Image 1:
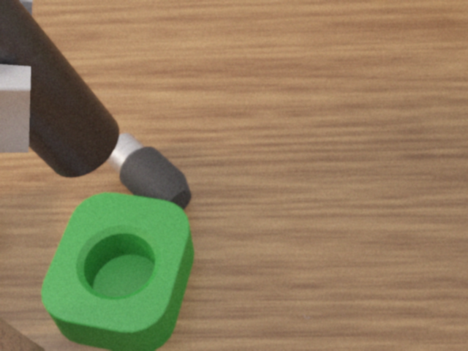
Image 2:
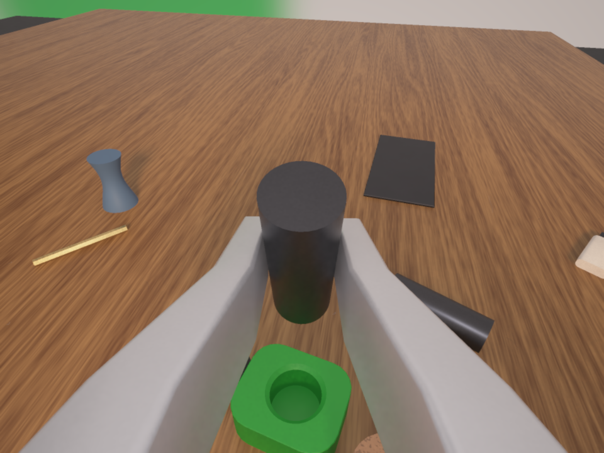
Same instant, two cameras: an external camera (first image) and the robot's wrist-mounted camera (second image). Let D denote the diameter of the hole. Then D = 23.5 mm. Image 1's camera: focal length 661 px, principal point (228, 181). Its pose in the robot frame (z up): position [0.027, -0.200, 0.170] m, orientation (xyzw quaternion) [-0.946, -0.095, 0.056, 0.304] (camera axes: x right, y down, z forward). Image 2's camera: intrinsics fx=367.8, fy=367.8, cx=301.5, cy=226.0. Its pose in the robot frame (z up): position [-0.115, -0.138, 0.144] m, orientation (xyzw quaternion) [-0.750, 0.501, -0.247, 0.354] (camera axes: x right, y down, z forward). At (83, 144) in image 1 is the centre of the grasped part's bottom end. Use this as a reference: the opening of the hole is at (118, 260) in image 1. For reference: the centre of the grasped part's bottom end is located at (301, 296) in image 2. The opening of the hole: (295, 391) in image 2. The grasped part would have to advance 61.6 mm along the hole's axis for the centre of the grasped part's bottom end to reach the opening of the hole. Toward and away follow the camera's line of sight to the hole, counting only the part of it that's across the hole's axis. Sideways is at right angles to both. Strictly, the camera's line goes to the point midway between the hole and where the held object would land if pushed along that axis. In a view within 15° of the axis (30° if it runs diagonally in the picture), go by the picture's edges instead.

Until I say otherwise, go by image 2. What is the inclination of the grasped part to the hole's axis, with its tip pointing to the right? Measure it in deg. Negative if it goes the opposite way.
1

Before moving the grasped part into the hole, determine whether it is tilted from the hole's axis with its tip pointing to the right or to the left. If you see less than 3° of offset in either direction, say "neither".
neither

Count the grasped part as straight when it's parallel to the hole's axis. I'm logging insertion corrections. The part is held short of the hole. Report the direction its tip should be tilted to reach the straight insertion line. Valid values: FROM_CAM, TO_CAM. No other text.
TO_CAM

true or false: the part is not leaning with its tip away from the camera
false

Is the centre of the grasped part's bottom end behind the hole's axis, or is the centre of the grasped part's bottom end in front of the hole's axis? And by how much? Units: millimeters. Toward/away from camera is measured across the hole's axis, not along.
Behind, 3 mm

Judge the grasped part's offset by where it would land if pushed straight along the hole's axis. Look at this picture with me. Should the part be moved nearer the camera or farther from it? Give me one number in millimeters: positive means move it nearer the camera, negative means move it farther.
+3 mm

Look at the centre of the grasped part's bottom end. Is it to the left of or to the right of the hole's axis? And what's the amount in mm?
Right, 2 mm

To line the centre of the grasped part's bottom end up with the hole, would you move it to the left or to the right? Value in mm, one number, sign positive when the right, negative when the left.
-2
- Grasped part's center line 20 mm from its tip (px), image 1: (37, 93)
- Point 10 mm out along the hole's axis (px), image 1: (112, 245)
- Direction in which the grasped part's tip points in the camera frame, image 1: [0.34, 0.52, 0.78]
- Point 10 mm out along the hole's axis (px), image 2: (295, 380)
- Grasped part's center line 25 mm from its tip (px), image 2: (301, 262)
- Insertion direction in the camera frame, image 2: [-0.01, 0.78, 0.63]
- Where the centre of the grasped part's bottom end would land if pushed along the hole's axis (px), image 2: (299, 386)
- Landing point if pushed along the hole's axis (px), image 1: (126, 264)
